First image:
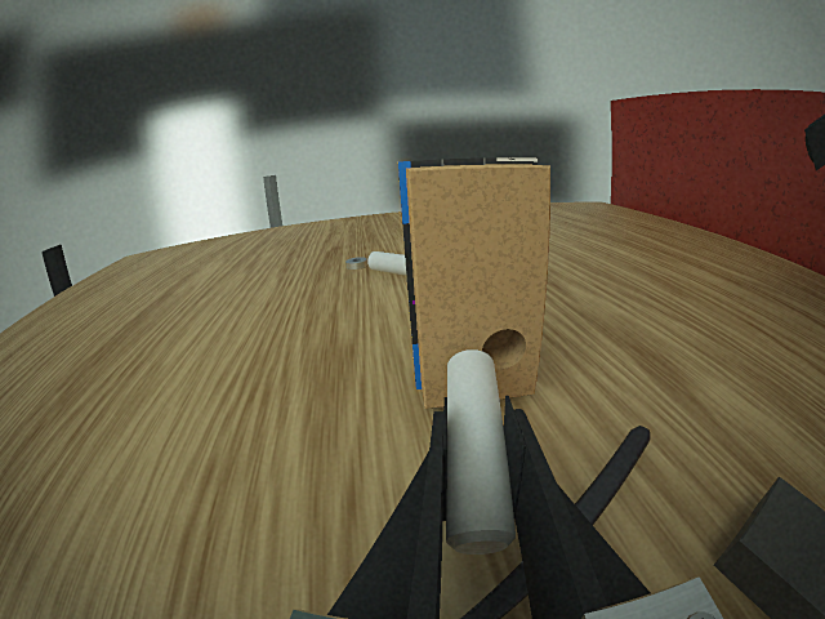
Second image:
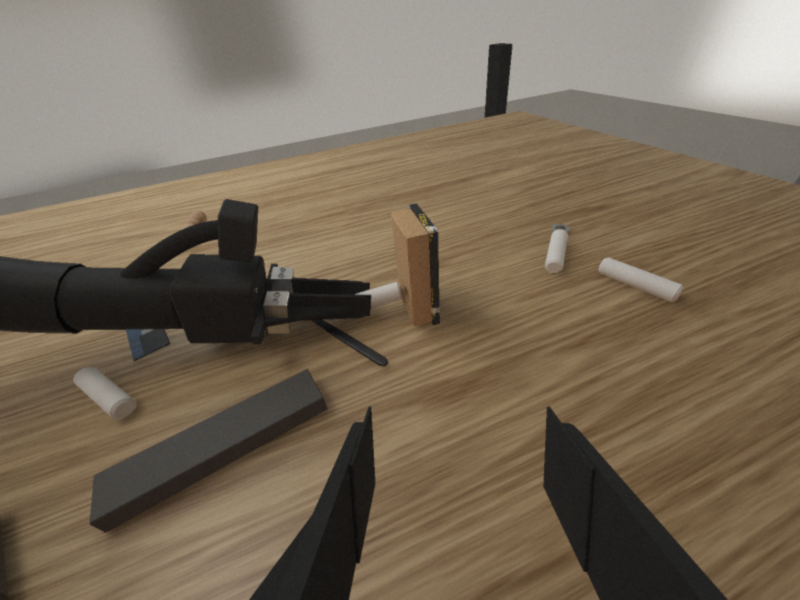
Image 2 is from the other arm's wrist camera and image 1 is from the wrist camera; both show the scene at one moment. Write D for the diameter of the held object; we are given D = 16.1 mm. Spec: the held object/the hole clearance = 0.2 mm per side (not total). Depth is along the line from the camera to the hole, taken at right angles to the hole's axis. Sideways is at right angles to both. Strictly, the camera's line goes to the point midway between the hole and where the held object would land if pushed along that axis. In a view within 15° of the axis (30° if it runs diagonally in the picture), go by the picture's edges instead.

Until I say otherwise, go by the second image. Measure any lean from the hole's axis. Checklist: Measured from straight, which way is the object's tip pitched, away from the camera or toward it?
The tip is pitched 13° toward the camera.
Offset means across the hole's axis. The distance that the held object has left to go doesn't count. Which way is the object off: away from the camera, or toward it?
away
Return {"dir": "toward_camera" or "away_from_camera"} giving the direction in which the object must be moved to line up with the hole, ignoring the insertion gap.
{"dir": "toward_camera"}
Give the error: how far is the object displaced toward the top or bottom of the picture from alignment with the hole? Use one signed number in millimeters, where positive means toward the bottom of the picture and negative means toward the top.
-6 mm
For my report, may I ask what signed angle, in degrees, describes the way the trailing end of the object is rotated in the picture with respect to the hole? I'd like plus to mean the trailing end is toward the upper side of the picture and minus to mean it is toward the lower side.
-2°
